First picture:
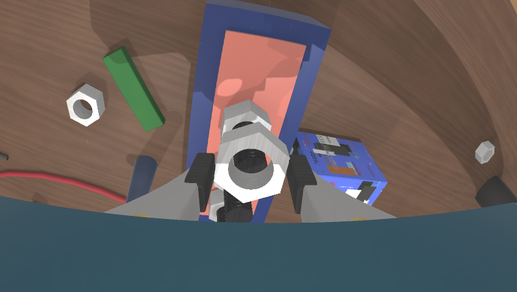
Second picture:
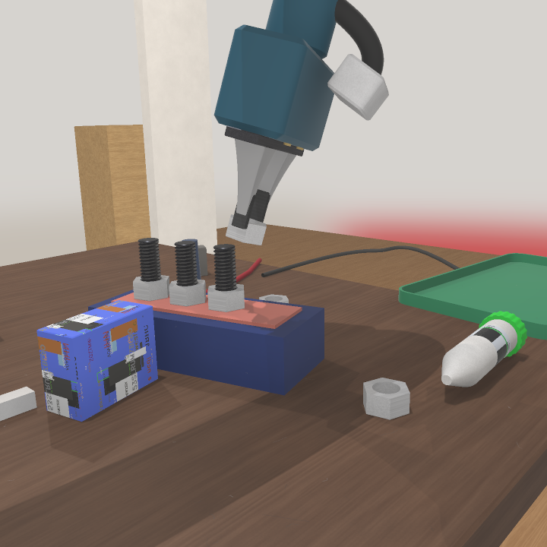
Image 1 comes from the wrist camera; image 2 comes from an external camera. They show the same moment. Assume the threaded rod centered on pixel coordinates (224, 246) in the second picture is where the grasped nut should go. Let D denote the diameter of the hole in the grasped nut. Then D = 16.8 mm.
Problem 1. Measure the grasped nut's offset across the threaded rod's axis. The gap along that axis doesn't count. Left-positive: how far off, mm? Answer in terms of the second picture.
-14 mm
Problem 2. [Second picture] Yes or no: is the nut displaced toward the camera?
Yes
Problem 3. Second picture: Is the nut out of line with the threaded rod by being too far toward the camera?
Yes
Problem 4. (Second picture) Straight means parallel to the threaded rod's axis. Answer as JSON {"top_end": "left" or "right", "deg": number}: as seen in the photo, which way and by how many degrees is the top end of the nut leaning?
{"top_end": "right", "deg": 17}
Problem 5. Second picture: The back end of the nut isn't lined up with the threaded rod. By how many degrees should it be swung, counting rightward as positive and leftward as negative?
-17°
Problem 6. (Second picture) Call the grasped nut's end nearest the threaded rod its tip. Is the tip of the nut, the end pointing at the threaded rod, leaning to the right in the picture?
No
